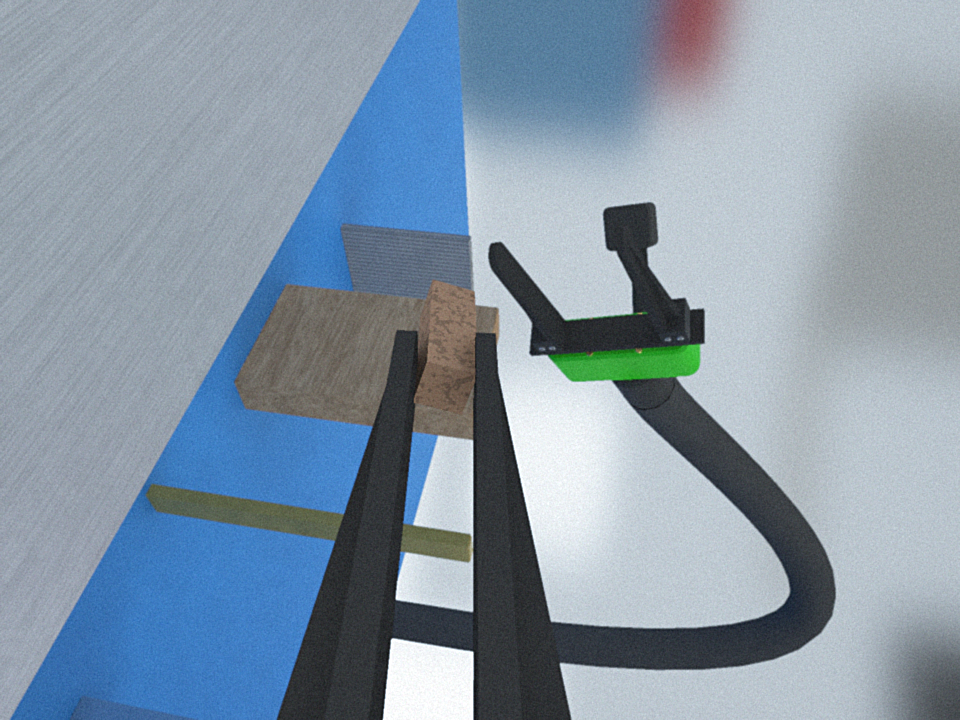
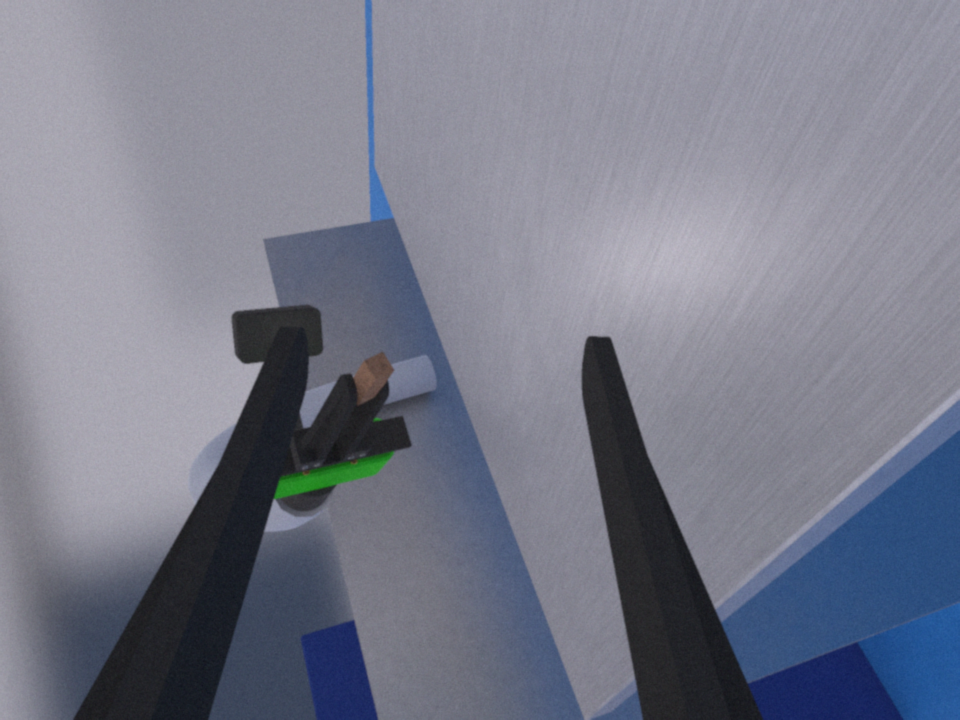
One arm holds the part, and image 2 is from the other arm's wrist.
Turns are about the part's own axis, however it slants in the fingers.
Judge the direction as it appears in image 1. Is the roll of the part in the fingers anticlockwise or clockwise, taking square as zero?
Clockwise
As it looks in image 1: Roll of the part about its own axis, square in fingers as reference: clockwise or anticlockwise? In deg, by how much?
Clockwise, 16.3°
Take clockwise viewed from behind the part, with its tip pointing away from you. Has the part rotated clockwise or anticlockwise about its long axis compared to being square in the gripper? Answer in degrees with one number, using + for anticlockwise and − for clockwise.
-16.3
